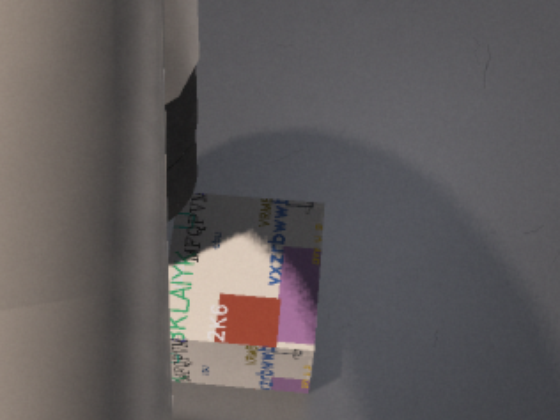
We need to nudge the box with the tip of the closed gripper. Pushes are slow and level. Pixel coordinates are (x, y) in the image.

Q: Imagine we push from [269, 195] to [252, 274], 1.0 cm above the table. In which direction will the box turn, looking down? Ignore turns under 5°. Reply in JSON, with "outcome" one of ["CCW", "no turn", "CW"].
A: {"outcome": "no turn"}
